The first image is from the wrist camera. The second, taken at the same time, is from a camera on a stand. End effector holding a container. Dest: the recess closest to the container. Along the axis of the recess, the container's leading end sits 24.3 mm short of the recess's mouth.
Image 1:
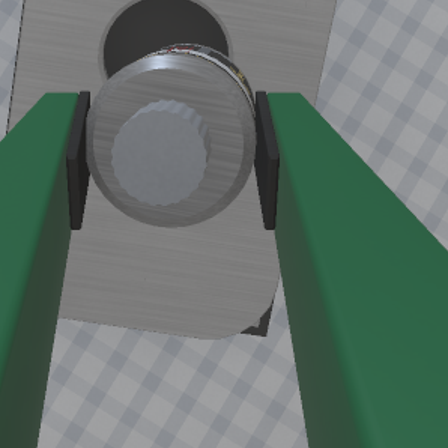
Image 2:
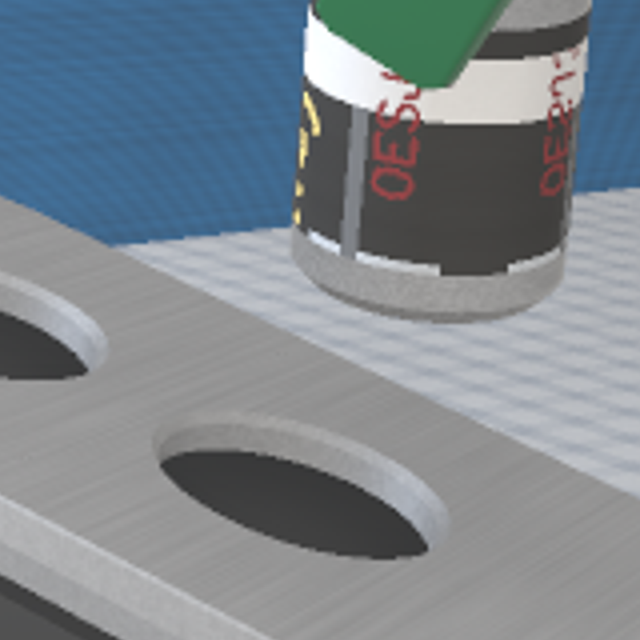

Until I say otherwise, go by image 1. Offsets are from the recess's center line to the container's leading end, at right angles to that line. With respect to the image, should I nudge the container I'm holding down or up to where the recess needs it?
up

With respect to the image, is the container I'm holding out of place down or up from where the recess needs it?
down

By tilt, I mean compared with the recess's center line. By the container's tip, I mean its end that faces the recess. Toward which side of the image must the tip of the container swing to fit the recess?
Left

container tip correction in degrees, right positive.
-5.9

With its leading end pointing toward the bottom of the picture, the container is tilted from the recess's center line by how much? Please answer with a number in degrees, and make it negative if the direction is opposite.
9.8

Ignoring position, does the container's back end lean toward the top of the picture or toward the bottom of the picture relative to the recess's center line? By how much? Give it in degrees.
9.8° up
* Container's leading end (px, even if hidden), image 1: [187, 110]
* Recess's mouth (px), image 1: [165, 59]
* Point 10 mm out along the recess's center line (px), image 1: [165, 69]
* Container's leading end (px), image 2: [424, 277]
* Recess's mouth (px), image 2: [301, 481]
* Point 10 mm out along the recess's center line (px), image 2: [327, 394]
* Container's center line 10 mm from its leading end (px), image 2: [433, 186]
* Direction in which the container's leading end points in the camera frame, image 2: [-0.07, 0.98, 0.20]
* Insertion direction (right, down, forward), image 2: [-0.27, 0.95, 0.16]
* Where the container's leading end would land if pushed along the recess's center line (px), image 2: [361, 487]
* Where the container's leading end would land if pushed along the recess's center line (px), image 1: [186, 80]
